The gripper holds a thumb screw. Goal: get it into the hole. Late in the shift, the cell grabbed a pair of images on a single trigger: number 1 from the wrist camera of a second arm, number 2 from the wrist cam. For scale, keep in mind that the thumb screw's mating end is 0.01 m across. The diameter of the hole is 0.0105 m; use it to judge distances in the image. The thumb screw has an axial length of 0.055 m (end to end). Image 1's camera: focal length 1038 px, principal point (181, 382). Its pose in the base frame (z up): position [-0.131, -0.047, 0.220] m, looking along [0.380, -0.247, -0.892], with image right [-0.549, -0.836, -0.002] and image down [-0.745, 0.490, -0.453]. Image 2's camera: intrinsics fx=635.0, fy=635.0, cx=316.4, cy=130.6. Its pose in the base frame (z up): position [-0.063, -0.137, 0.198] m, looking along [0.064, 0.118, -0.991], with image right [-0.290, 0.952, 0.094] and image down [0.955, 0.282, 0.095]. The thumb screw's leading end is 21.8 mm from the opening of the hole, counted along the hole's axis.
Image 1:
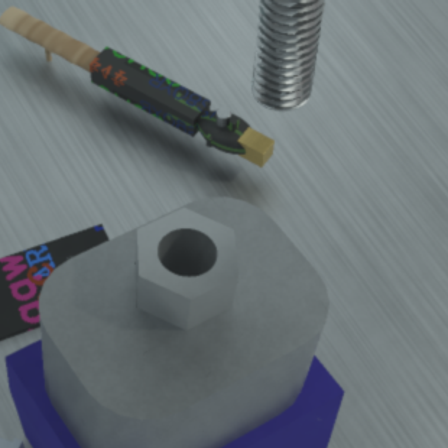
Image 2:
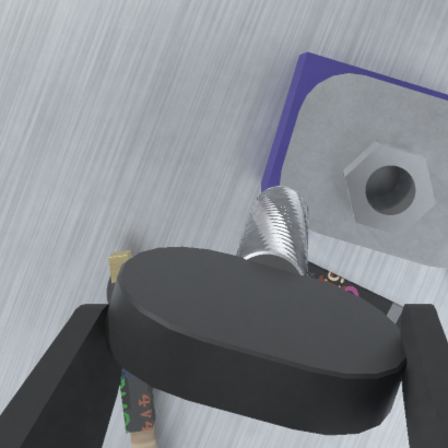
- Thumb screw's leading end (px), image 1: (281, 92)
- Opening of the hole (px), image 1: (187, 252)
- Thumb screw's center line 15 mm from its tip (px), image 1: (290, 15)
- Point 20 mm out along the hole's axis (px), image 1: (197, 174)
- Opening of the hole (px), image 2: (390, 190)
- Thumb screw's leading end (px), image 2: (280, 212)
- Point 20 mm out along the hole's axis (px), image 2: (404, 208)
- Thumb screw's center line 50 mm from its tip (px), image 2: (254, 355)
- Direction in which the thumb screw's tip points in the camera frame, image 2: [-0.01, -0.15, 0.99]
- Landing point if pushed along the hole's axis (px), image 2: (285, 191)
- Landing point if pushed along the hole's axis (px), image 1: (262, 180)

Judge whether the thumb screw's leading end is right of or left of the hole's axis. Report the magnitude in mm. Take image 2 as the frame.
Left, 22 mm

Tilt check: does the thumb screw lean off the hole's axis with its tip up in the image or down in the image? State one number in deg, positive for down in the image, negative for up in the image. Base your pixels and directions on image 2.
-4

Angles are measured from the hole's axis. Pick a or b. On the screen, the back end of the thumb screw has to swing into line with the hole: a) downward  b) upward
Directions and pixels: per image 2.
b

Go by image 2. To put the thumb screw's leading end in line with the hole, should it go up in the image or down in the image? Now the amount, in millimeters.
0 mm

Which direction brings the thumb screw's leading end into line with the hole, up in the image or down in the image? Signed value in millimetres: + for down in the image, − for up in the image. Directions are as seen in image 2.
0
